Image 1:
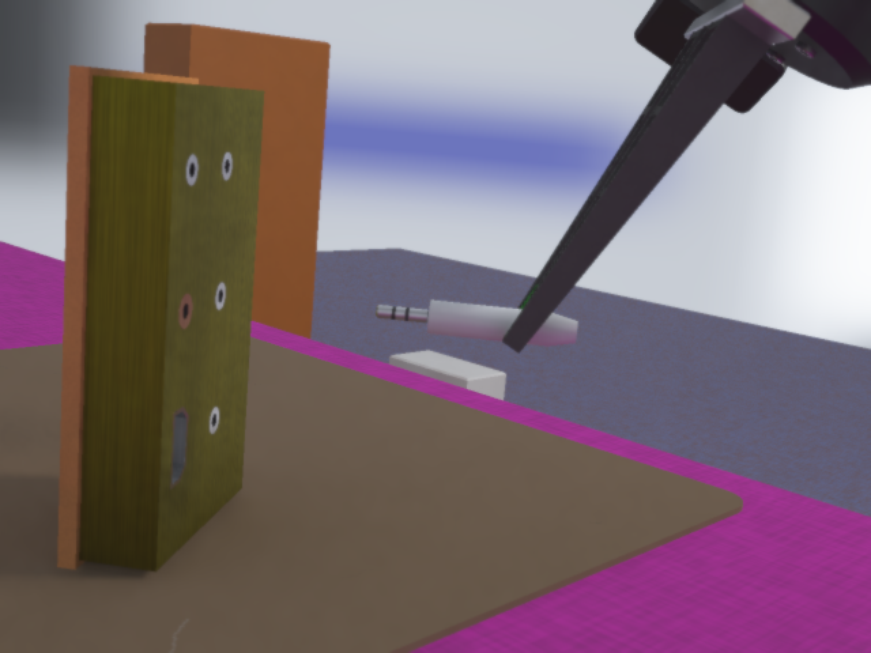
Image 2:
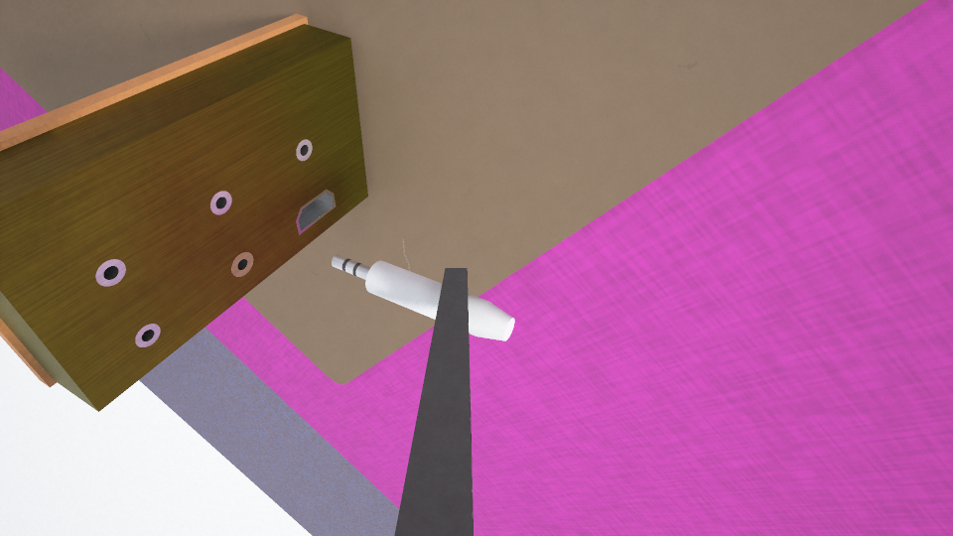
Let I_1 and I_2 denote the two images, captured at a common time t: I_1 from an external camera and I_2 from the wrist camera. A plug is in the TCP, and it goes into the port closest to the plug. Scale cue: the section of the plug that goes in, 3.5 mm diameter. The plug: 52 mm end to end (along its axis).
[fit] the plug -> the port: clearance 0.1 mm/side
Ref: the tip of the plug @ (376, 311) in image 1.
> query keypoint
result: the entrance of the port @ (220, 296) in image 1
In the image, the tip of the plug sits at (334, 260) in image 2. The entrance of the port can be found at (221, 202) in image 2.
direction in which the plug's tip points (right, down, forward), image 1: [-0.99, -0.10, 0.06]

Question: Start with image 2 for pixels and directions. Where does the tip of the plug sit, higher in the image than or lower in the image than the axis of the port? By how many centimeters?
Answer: 0.10 cm lower
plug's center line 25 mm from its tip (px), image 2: (411, 290)
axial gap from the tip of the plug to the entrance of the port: 4.29 cm
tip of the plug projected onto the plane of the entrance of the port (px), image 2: (219, 205)

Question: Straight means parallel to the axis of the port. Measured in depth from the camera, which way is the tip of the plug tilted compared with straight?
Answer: Away from the camera

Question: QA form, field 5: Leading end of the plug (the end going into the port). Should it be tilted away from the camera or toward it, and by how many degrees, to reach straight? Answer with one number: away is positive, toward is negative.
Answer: -4°
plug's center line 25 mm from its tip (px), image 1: (471, 321)

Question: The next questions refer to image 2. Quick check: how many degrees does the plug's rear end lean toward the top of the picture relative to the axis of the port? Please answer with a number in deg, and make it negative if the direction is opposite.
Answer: +3

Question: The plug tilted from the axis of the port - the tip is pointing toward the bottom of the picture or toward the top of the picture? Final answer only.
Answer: down
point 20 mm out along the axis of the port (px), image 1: (292, 304)
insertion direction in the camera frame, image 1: [-0.98, -0.11, 0.14]
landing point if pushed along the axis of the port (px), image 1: (220, 293)
